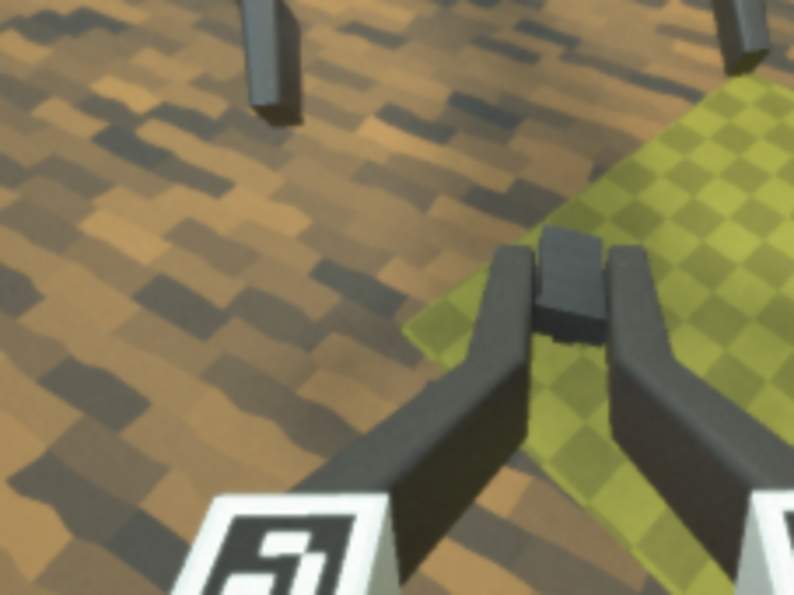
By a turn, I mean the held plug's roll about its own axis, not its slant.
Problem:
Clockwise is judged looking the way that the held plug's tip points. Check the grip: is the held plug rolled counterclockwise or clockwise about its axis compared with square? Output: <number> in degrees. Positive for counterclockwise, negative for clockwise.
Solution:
-16
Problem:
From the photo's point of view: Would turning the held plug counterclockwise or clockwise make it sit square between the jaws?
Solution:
Counterclockwise
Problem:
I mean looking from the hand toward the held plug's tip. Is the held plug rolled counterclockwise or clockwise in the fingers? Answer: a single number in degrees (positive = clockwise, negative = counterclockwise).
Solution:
16
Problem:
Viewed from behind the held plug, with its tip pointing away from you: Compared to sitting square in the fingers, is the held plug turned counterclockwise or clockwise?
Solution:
Clockwise
